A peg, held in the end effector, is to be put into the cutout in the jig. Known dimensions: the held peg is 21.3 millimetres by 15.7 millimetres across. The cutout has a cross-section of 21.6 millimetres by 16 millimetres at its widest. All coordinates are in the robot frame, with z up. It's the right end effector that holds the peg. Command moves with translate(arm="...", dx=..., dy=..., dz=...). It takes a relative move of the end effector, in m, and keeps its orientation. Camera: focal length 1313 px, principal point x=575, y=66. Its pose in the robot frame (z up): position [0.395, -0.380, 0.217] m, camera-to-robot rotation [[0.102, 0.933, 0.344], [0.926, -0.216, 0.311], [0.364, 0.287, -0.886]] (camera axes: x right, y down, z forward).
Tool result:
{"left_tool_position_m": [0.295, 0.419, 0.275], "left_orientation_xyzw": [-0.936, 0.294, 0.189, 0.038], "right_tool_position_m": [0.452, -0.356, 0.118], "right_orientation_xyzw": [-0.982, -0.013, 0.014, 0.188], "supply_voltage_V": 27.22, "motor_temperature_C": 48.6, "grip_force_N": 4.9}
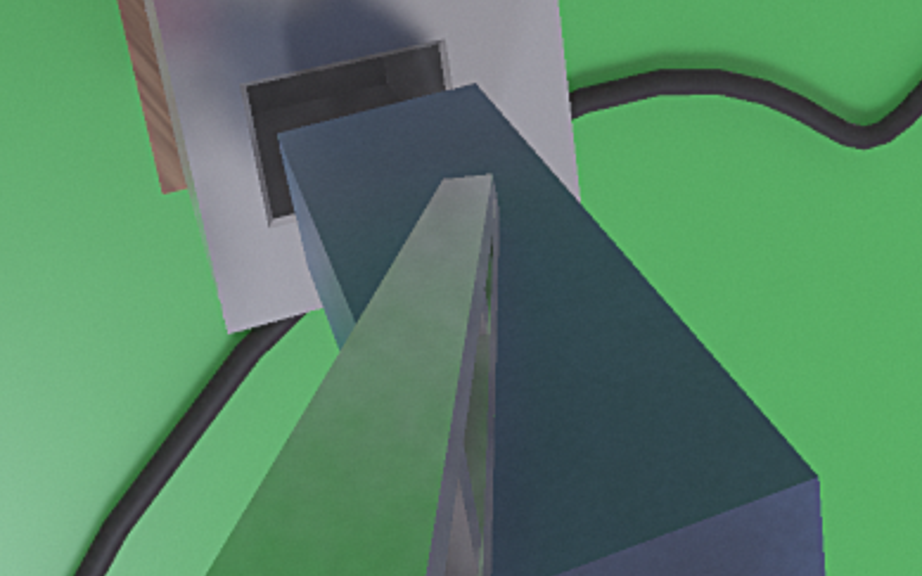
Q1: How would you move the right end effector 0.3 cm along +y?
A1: translate(arm="right", dx=0.000, dy=0.003, dz=0.000)
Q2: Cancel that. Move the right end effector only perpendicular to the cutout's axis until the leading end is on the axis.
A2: translate(arm="right", dx=-0.002, dy=-0.001, dz=0.000)
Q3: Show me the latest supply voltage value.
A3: 27.22 V
